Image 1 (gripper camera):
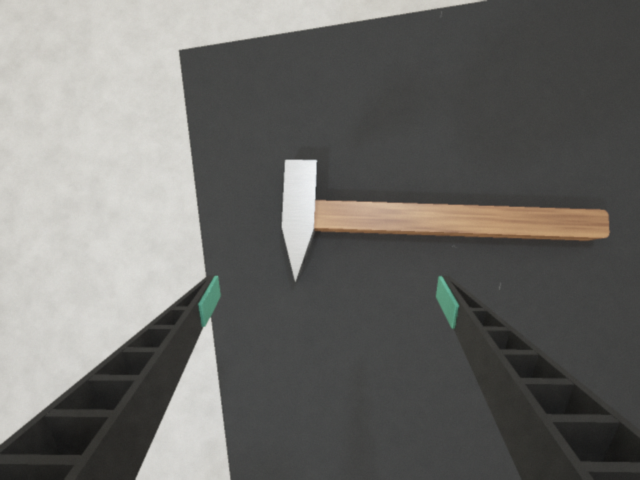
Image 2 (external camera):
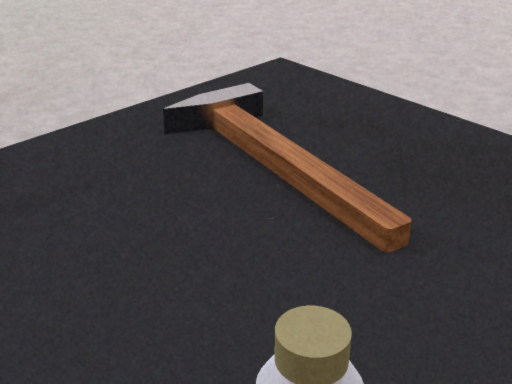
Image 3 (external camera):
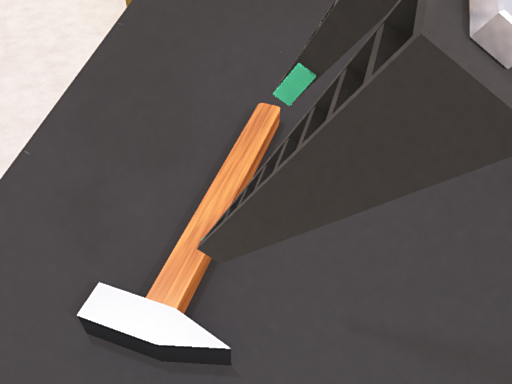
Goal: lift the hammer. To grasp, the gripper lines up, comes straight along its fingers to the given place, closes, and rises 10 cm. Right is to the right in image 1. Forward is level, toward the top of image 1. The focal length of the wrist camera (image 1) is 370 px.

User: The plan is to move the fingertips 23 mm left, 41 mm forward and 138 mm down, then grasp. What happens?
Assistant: It's held firmly, and lifts cleanly.

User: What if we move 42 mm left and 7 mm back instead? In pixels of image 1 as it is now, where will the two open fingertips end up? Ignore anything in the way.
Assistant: (121, 301) and (337, 302)
